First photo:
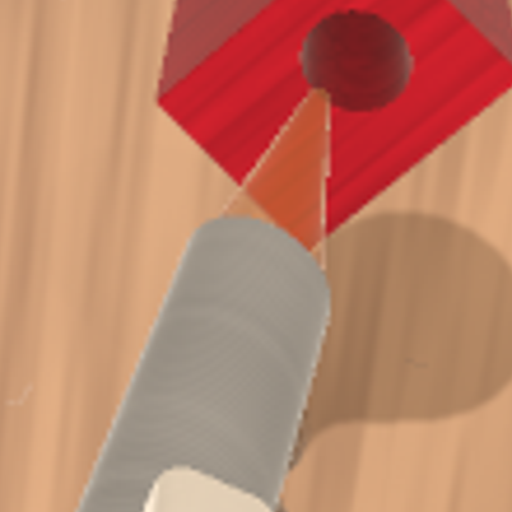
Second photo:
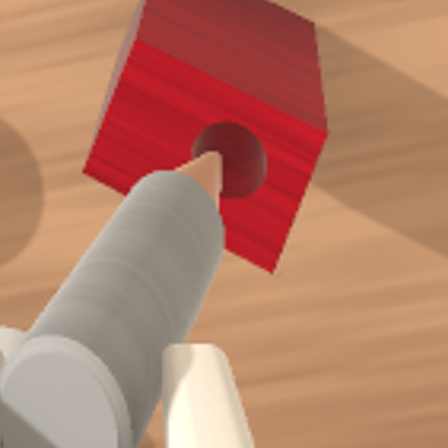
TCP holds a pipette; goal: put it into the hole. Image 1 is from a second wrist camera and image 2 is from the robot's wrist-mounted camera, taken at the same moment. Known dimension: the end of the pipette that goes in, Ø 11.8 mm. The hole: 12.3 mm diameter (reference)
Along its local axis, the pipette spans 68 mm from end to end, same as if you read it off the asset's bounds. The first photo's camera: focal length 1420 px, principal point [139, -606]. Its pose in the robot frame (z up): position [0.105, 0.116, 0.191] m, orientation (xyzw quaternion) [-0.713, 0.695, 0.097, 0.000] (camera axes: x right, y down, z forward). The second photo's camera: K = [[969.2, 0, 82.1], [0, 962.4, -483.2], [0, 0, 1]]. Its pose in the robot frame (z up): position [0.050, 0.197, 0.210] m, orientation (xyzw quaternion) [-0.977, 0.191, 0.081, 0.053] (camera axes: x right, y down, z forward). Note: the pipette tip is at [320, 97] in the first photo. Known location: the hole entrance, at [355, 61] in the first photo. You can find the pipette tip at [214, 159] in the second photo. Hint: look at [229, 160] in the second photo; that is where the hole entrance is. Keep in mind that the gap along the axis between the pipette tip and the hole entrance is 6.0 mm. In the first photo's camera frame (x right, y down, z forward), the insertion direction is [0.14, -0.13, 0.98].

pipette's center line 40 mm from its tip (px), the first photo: [208, 421]
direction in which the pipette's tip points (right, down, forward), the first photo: [0.35, -0.22, 0.91]
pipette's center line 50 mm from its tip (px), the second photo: [117, 326]
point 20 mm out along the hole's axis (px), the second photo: [225, 240]
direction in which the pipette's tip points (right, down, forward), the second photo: [0.34, 0.23, 0.91]
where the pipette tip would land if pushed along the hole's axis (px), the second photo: [215, 138]
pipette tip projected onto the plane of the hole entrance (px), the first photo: [320, 64]
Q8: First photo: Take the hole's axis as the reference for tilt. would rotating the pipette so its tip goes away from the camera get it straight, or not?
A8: yes
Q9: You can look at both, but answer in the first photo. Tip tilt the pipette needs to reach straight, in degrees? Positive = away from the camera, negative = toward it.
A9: +5°
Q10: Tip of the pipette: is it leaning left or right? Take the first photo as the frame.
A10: Right.
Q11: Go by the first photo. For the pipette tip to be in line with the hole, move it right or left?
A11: right
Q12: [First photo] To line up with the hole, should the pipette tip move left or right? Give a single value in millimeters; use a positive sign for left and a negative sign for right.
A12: -3.9
